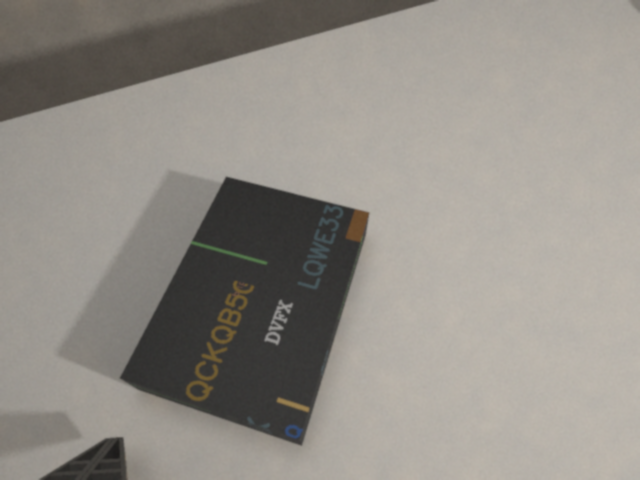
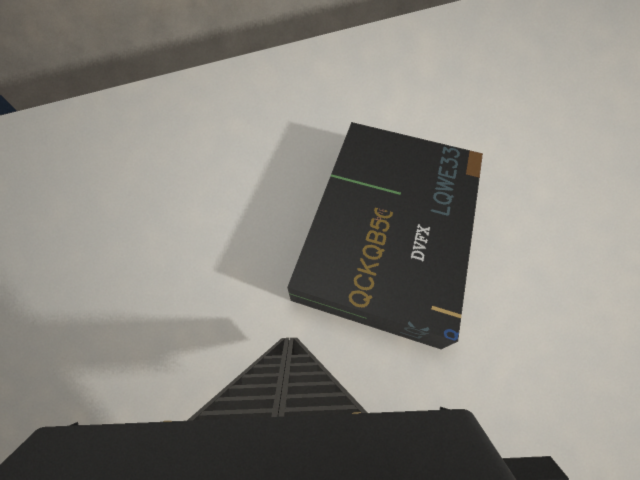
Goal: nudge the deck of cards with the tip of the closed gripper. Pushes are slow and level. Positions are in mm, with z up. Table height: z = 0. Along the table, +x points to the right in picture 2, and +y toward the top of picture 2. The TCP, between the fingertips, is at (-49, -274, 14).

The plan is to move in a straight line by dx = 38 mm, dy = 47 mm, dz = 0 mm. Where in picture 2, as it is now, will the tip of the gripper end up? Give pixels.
(380, 237)

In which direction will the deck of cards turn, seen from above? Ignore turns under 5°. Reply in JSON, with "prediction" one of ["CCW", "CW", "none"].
{"prediction": "none"}
